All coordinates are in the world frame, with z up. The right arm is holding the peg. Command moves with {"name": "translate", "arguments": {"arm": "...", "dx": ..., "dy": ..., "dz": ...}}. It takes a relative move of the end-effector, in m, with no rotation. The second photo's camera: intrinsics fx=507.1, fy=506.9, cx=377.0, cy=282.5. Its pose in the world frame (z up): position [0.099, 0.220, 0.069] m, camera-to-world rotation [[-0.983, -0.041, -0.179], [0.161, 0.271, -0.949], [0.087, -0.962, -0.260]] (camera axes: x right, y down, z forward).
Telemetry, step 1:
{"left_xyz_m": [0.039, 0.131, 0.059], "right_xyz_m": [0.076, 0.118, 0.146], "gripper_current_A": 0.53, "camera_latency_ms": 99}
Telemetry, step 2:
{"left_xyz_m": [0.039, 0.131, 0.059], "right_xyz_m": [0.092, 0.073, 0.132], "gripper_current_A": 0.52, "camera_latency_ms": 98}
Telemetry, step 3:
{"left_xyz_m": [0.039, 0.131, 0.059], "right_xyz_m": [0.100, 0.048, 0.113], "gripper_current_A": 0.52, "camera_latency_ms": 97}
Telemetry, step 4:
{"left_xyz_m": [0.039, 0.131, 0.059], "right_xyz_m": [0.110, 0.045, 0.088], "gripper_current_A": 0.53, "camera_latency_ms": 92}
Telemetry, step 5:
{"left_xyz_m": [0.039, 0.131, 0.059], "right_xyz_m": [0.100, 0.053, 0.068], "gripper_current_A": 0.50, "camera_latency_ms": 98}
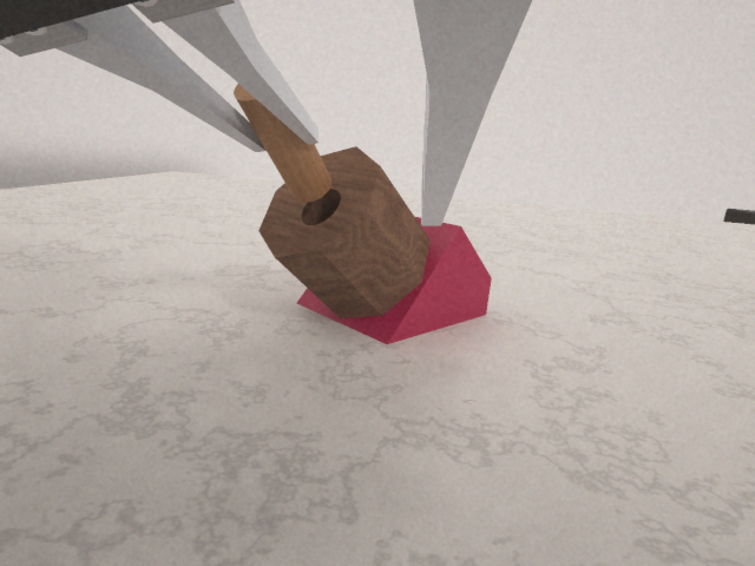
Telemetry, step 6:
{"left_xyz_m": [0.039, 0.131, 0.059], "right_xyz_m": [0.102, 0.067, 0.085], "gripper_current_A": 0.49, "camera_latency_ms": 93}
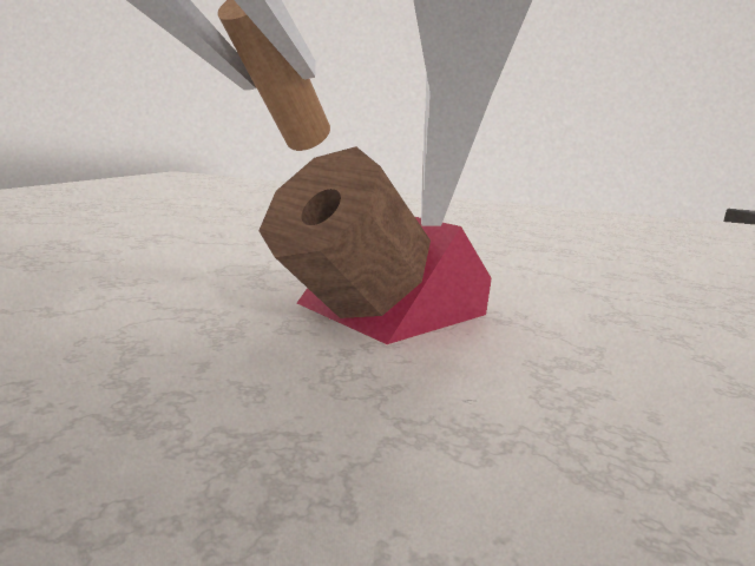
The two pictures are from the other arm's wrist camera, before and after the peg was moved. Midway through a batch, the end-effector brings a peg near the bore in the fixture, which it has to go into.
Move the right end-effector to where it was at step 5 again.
{"name": "translate", "arguments": {"arm": "right", "dx": -0.002, "dy": -0.014, "dz": -0.017}}
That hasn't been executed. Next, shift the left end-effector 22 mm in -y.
{"name": "translate", "arguments": {"arm": "left", "dx": 0.000, "dy": -0.022, "dz": 0.000}}
